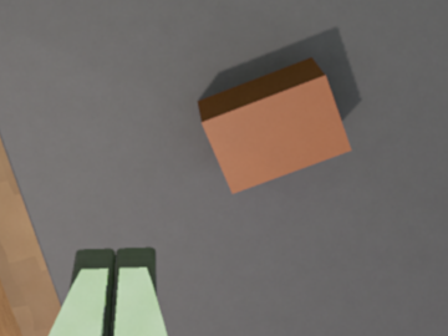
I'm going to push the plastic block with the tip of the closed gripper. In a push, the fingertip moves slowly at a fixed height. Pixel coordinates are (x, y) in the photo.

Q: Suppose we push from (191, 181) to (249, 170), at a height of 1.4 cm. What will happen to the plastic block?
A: It slides, and turns counterclockwise by about 20° (seen from above).
